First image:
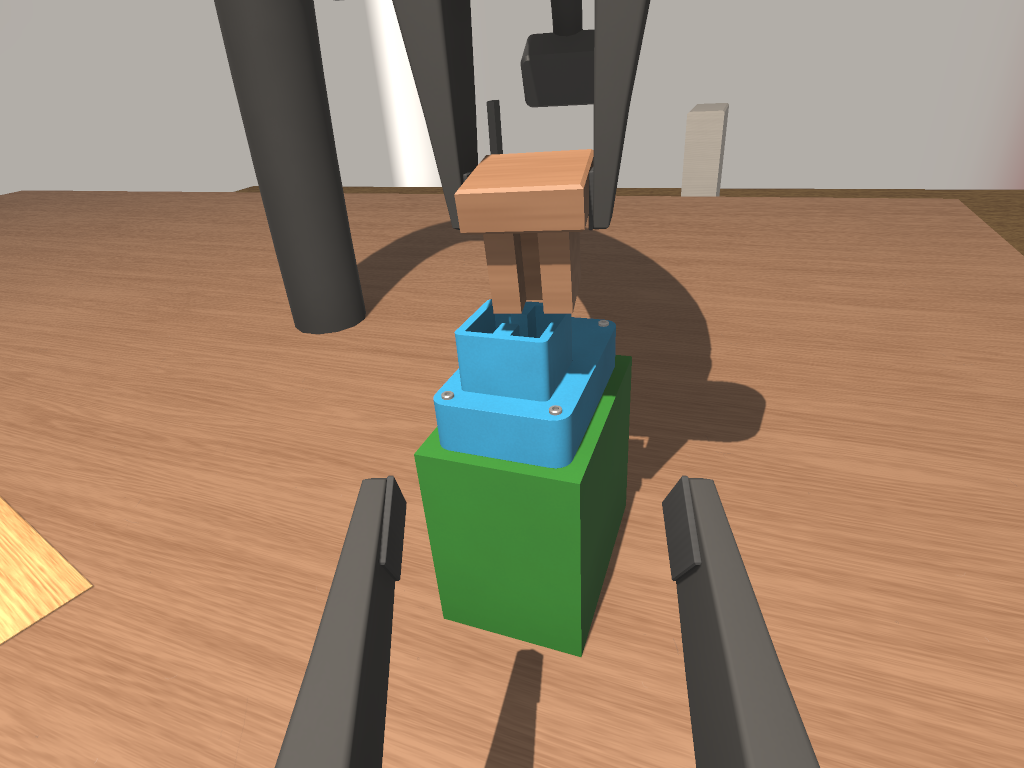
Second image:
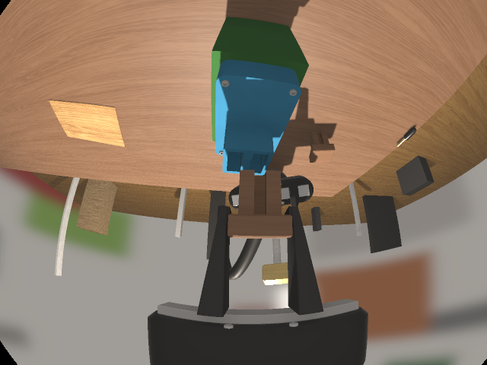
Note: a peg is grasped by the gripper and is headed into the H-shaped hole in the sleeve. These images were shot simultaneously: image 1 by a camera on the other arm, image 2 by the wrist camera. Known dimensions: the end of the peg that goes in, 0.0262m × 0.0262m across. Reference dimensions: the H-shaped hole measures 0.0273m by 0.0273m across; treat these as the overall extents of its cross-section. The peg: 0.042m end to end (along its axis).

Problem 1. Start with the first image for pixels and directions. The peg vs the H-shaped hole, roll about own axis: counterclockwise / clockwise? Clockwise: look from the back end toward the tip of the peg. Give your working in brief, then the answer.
Across its tip, its midline runs from [502, 294] to [577, 294]
Matched to the H-shaped hole, that would run from [503, 292] to [576, 297]
So it's rolled about 8° counterclockwise
Answer: counterclockwise
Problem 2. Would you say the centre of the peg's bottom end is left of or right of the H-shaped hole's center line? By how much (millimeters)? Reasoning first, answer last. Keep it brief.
Tip at [539, 294], H-shaped hole at [514, 318]
Gap along the axis ≈ 10.0 mm
Pushed straight in, it lands at [540, 321]
Its miss has a component of 25.2 px right
Scale that way ≈ 2.82 px/mm
Offset = 25.2 / 2.82 = 8.9 mm
Answer: 8.9 mm right
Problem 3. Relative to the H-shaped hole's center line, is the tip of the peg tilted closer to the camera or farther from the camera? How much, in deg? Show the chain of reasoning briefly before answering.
If it were straight, the peg would be seen about 69° from end-on
It's seen about 63° from end-on
Its back end leans 69 - 63 = 6° closer to the camera, so its tip points farther from the camera
Answer: 6° farther
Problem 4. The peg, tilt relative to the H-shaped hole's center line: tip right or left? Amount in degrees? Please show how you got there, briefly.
Tip at [539, 294]
30 mm back along its center line: [531, 208]
If it were straight, that would be at [535, 205]
The difference has a component of 3.7 px left
At about 3.17 px/mm, that's 3.7 / 3.17 = 1.2 mm
Its back end leans asin(1.2 / 30) = 2° that way, so its tip points right
Answer: 2° right
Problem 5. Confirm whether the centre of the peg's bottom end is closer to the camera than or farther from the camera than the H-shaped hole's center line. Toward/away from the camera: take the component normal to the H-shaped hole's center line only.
closer
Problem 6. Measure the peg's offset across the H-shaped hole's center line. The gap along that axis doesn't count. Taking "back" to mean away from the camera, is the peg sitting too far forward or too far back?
too far forward
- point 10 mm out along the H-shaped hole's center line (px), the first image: [513, 292]
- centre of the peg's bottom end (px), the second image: [259, 177]
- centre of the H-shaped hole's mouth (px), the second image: [246, 163]
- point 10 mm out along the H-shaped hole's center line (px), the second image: [245, 175]
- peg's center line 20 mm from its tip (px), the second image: [259, 204]
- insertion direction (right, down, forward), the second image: [0.01, -0.90, 0.44]
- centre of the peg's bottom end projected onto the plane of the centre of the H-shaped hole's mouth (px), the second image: [259, 164]
